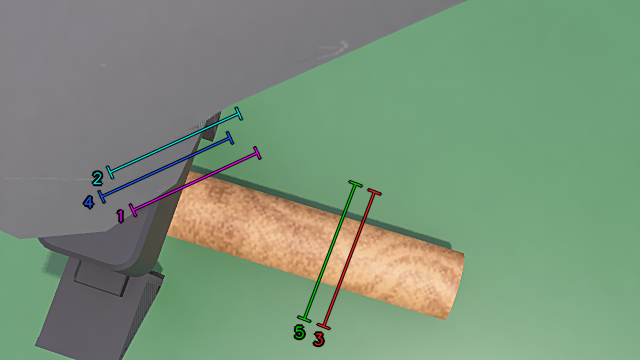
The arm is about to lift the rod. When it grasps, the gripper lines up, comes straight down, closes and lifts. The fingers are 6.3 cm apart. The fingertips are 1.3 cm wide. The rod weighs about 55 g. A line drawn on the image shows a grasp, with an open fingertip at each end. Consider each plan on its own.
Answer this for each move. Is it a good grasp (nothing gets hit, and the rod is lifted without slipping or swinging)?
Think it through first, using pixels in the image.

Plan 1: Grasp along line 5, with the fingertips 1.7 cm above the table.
Open fingertips: [304, 319] and [355, 183]
Way in: clear.
The fingers overlap it by 1.3 cm from their tips.
Width at the pads: 2.9 cm
Once gripped, the pads press on it about 10° from head-on.
Weight: about 55 g
Center of mass: [312, 243], 0.8 cm horizontally from the middle of where it's gripped
The pads can hold that.
Answer: Yes

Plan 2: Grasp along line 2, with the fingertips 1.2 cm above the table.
Open fingertips: [110, 172] and [238, 113]
Way in: clear.
Between the pads: nothing. They close 0.7 cm to the side of it.
Answer: No
